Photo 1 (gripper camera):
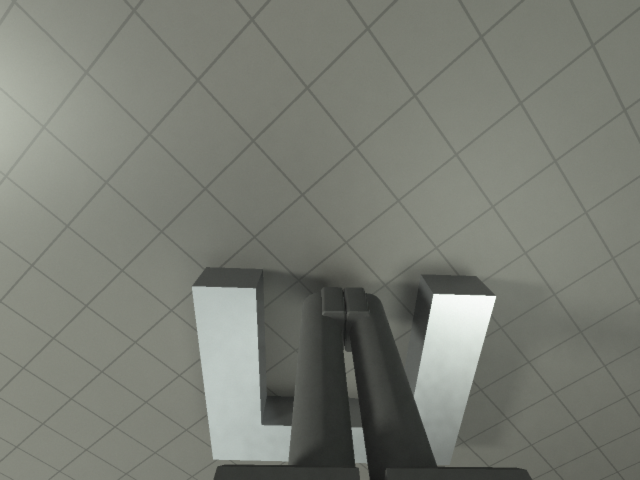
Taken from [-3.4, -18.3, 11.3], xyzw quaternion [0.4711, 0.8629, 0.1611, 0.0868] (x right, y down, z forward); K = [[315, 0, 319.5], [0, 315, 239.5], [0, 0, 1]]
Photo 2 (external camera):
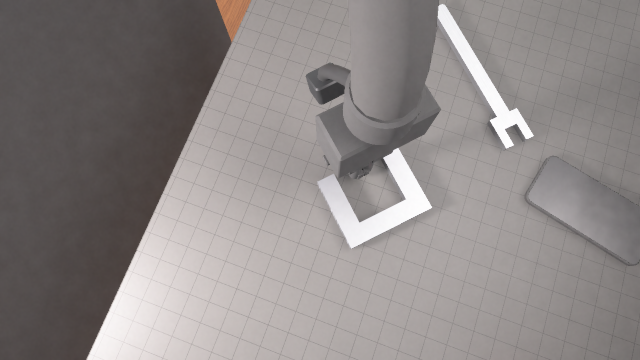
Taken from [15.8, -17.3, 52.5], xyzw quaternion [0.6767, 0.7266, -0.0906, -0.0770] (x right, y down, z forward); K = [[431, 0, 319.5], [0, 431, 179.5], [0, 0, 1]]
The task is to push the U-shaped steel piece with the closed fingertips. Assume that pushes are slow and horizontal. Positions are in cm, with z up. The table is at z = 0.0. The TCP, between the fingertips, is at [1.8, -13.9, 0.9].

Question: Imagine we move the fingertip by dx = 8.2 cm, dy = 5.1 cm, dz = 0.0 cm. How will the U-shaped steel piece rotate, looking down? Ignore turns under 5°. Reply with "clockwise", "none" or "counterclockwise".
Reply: none

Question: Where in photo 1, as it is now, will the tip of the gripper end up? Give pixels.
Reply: [333, 472]

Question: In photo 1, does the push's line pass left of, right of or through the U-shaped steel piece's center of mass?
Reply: Through it
